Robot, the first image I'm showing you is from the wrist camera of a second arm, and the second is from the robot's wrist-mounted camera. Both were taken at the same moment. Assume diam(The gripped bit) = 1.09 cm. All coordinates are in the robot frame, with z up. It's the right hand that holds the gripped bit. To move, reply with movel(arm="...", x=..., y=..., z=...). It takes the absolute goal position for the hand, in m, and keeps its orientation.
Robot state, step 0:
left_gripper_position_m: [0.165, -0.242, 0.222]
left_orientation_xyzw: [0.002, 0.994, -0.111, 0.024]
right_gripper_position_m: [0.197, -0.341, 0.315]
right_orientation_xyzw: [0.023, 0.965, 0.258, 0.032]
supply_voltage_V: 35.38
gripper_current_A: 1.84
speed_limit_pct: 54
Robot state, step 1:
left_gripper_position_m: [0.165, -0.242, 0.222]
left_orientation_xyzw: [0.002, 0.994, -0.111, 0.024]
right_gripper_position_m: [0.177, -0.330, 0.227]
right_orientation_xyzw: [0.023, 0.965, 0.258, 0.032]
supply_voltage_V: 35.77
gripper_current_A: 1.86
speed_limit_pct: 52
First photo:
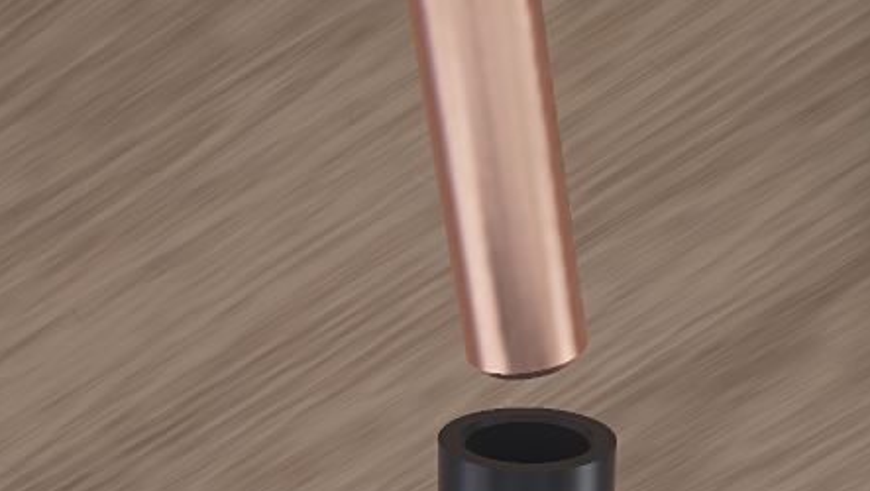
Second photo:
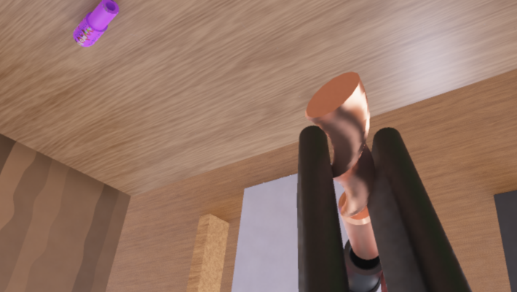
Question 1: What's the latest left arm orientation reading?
[0.002, 0.994, -0.111, 0.024]
